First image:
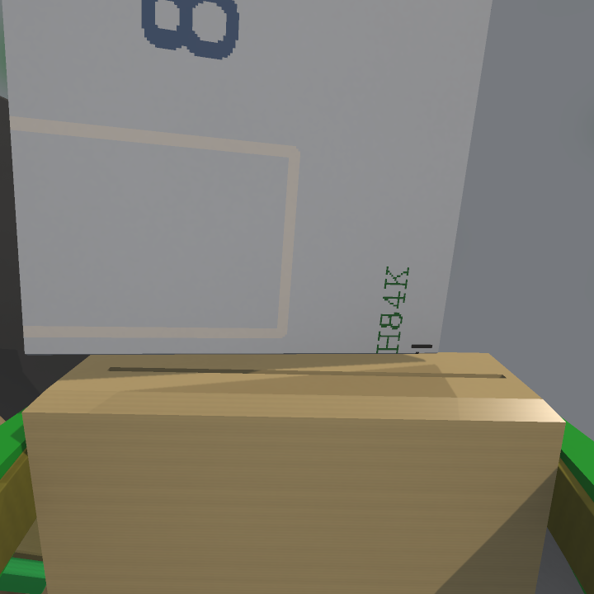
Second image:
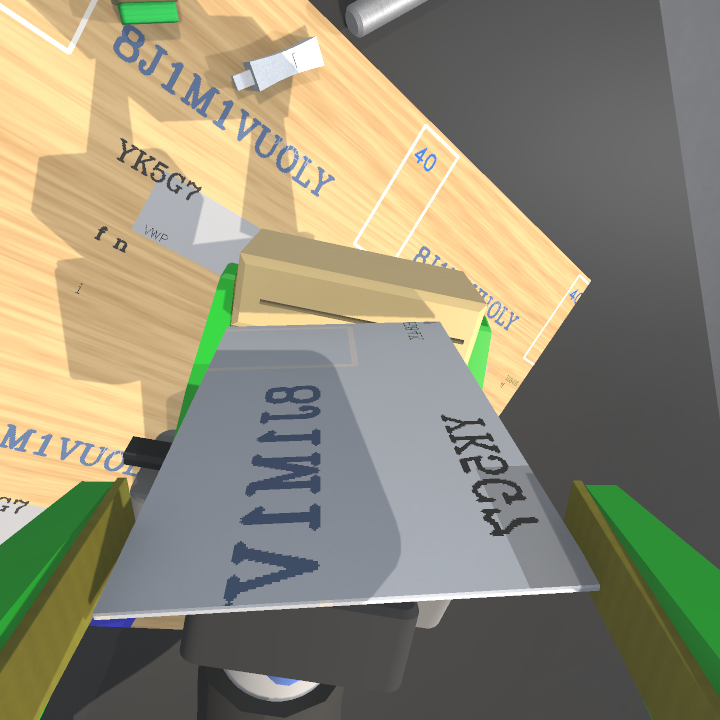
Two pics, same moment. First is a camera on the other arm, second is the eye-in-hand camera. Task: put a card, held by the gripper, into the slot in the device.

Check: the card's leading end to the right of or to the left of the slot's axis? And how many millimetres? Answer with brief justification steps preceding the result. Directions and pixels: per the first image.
Tip at (252, 353), slot at (306, 372)
Gap along the axis ≈ 3.1 mm
Pushed straight in, it lands at (252, 375)
Its miss has a component of 54.0 px left
Scale that way ≈ 7.36 px/mm
Offset = 54.0 / 7.36 = 7.3 mm
Final answer: Left, 7.3 mm
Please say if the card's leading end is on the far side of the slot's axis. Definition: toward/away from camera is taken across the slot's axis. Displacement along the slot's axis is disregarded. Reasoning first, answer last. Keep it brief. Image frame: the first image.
The first image: tip at (252, 353), slot at (306, 372)
The second image: tip at (334, 325), slot at (363, 322)
Let g be the gap along the axis, d the offset away from the first image's camera, and s the offset to the right in the first image
s ≈ -7.3 mm
In the first image it looks 2.3 mm out along the axis: 0.92 g + 0.4 d + 0.03 s = 2.3
In the second image it looks 0.4 mm out along the axis: 0.34 g - 0.92 d + 0.21 s = 0.4
Solving: g = 3.1 mm, d = -0.9 mm
Final answer: No
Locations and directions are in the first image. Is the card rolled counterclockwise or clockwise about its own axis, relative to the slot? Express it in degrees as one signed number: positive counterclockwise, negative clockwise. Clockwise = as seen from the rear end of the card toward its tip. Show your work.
Across its tip, its midline runs from (39, 354) to (427, 353)
Matched to the slot, that would run from (58, 339) to (443, 367)
So it's rolled about 12° counterclockwise
Final answer: 12
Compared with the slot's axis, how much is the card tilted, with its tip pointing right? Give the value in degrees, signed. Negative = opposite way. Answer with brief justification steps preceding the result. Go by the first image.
Tip at (252, 353)
30 mm back along its center line: (266, 113)
If it were straight, that would be at (251, 111)
The difference has a component of 14.7 px right
At about 8.56 px/mm, that's 14.7 / 8.56 = 1.7 mm
Its rear end leans asin(1.7 / 30) = 3° that way, so its tip points left
Final answer: -3
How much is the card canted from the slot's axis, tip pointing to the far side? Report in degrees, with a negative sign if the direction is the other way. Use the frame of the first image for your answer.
-1
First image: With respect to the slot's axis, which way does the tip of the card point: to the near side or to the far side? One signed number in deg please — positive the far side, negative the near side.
-1
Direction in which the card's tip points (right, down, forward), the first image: [-0.08, 0.97, 0.22]
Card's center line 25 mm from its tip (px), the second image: (337, 365)
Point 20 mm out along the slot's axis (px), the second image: (364, 352)
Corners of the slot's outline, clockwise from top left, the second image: (263, 299), (460, 339), (459, 343), (263, 304)
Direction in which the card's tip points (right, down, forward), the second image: [-0.07, -0.40, 0.91]
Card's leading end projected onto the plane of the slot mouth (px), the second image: (335, 321)
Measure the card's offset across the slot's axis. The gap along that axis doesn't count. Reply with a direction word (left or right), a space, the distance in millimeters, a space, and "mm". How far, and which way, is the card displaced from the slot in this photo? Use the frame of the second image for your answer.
left 7.4 mm
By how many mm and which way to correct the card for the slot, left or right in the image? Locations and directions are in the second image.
7.4 mm right
